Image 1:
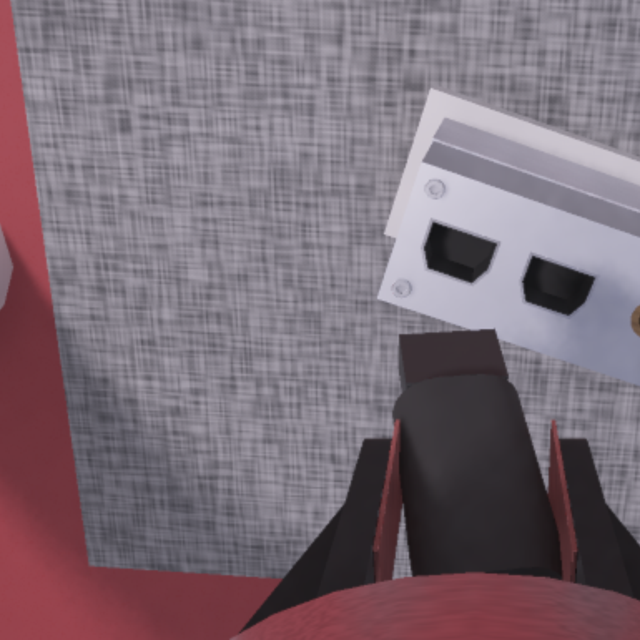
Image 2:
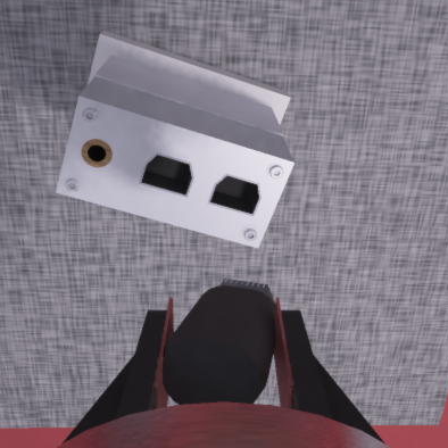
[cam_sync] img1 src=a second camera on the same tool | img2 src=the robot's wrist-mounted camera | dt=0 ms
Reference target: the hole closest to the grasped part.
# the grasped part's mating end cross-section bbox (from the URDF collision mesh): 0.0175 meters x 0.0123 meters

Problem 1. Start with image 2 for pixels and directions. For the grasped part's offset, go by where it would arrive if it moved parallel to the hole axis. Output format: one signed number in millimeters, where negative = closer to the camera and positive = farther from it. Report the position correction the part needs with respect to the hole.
-2.1
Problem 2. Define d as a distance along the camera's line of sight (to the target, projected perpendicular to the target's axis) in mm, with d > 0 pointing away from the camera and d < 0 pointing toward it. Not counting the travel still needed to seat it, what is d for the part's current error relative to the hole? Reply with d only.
2.1
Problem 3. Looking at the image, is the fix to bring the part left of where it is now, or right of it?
The fix is to bring it right.
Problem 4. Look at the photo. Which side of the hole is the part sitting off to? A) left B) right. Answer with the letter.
A
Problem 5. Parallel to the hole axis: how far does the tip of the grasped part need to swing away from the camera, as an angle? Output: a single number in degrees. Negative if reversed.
-21.3
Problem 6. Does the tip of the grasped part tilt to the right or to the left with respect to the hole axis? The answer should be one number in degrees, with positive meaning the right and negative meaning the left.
10.0
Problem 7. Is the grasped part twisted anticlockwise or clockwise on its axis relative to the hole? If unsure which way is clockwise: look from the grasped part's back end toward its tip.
anticlockwise
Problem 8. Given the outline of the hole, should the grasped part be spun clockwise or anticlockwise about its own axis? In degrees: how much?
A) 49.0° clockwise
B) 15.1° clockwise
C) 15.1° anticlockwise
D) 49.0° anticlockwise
B
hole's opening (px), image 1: [457, 254]
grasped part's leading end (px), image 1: [445, 354]
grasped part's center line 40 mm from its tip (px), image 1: [486, 555]
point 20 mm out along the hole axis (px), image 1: [451, 280]
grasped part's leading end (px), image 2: [244, 302]
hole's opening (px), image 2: [236, 194]
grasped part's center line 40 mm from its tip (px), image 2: [216, 363]
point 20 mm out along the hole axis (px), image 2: [240, 218]
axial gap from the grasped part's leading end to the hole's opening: 0.0649 m
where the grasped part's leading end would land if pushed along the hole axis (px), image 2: [231, 199]
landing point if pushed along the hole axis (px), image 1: [465, 246]
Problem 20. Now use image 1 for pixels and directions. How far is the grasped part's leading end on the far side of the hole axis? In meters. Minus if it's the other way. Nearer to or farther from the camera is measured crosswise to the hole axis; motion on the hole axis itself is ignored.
-0.0027
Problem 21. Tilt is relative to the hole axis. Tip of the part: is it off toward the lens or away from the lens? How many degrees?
Toward the lens, 17.3°
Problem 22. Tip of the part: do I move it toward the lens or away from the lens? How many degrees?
Away from the lens, 17.3°
